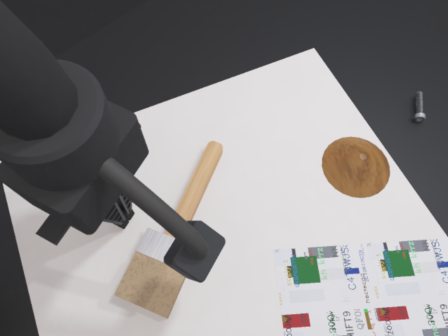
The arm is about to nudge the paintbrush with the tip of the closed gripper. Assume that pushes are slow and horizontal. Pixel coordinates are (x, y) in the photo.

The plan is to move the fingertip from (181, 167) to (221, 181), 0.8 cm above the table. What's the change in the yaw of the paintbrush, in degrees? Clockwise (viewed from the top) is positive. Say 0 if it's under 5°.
20
